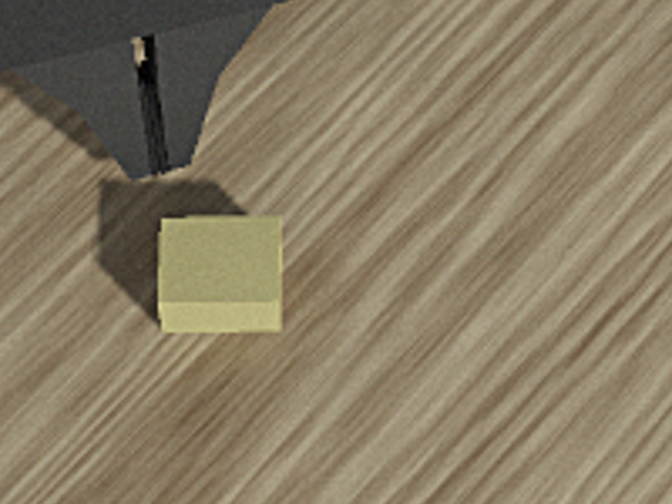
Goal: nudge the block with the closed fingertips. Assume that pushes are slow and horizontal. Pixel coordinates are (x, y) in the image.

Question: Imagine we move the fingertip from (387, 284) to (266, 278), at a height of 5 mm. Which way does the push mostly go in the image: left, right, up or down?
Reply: left

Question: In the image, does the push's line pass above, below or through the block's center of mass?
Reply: Through it

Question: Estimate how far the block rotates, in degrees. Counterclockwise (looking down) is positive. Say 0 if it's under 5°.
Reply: 0
